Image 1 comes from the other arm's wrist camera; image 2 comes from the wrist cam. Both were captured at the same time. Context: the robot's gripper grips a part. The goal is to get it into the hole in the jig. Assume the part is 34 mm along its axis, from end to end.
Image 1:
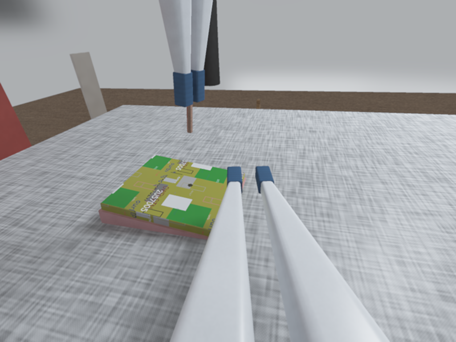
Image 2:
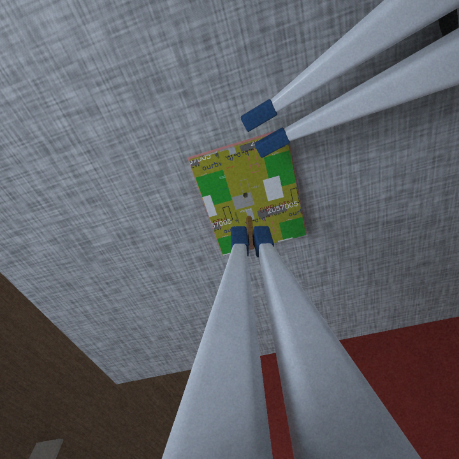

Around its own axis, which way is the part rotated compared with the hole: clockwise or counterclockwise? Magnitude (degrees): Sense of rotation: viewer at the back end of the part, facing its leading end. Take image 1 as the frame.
Unclear from this view: somewhere between 38° clockwise and 10° counterclockwise. A closer look or another angle would help.

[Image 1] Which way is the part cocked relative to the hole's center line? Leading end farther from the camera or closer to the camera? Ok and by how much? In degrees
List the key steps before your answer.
Leading end at (189, 132)
10 mm back along its center line: (189, 117)
If it were straight, that would be at (189, 117)
The difference has a component of 0.2 px farther from the camera
At about 0.55 px/mm, that's 0.2 / 0.55 = 0.4 mm
Its back end leans asin(0.4 / 10) = 2° that way, so its leading end points closer to the camera
So: 2° closer
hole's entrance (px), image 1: (190, 185)
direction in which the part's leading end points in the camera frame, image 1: [-0.07, 0.86, 0.50]
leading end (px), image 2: (249, 218)
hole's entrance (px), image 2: (245, 195)
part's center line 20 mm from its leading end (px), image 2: (250, 233)
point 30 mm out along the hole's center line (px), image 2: (247, 209)
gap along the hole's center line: 43.4 mm
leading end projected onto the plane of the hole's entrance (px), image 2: (245, 195)
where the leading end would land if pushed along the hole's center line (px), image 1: (189, 185)
